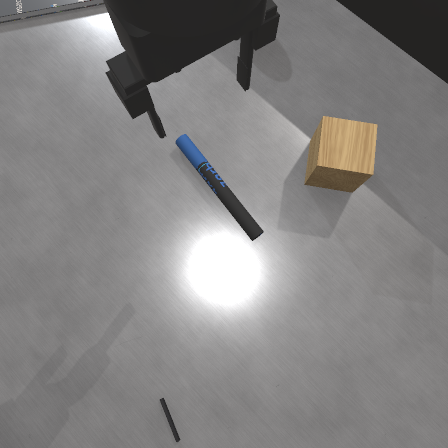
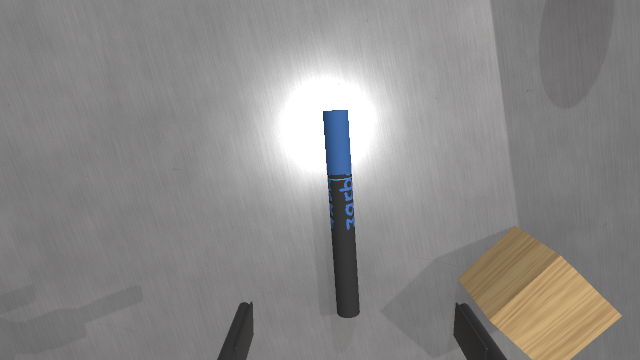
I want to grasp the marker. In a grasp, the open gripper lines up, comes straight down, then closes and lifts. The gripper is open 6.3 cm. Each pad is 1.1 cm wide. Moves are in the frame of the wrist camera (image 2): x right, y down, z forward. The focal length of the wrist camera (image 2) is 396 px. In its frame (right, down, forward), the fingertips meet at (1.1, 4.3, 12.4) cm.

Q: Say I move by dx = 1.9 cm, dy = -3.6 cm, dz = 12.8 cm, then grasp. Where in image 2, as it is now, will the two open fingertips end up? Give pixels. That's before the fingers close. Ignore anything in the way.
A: (317, 191) and (415, 191)

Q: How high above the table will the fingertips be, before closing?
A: 1.6 cm

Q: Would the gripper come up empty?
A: Yes.

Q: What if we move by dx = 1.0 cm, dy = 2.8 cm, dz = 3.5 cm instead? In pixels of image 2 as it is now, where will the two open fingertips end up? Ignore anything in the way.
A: (293, 356) and (450, 357)

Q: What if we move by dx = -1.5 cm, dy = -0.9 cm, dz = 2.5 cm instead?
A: (225, 270) and (392, 270)

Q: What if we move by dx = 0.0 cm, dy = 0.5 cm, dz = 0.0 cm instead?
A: (253, 335) and (454, 336)
